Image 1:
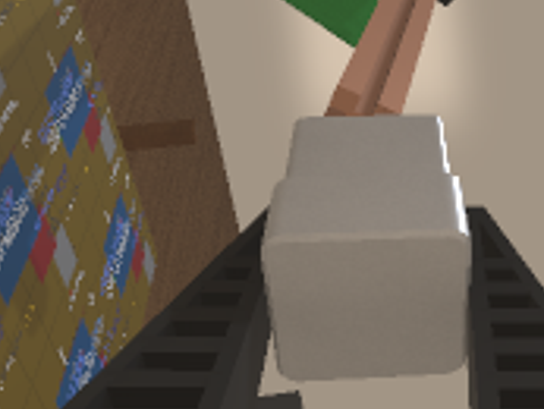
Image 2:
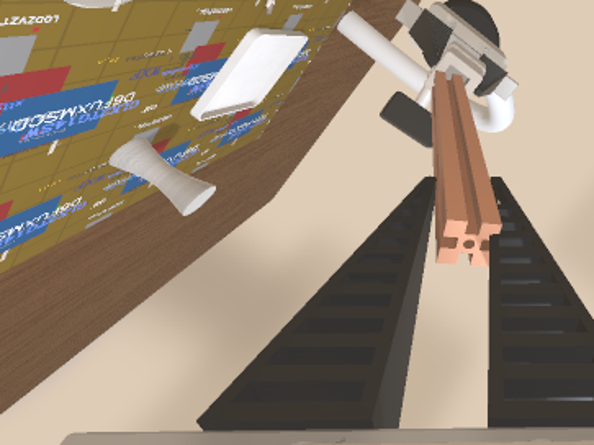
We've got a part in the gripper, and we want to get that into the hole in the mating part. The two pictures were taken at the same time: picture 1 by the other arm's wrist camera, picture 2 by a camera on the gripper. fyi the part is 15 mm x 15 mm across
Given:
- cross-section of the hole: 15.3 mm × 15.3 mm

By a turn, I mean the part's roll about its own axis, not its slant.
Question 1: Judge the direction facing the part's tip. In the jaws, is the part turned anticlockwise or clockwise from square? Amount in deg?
Anticlockwise, 13 deg
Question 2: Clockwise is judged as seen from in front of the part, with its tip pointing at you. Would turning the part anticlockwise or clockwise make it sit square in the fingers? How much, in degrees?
Clockwise, 13 deg
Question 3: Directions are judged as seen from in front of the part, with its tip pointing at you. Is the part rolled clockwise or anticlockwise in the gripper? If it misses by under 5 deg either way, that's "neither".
Anticlockwise
